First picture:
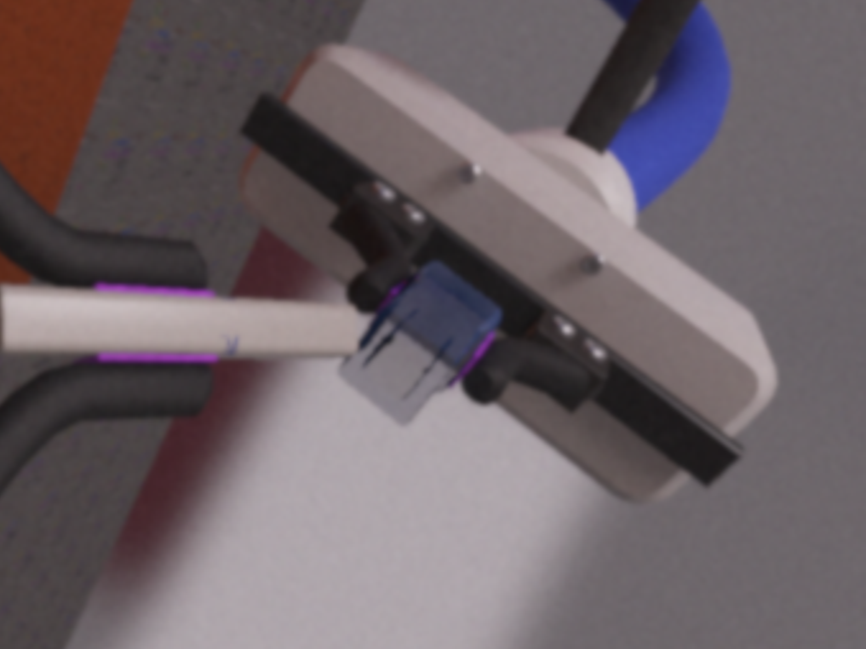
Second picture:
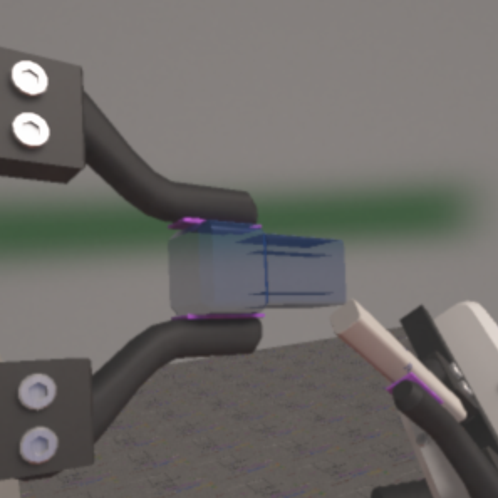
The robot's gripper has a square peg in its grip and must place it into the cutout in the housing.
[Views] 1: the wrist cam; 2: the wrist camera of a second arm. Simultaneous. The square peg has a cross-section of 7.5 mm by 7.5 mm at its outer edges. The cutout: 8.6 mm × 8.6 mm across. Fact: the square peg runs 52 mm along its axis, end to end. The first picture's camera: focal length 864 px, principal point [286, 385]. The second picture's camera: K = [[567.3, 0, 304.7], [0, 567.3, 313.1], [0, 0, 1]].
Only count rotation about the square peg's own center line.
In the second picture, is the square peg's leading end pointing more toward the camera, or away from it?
toward
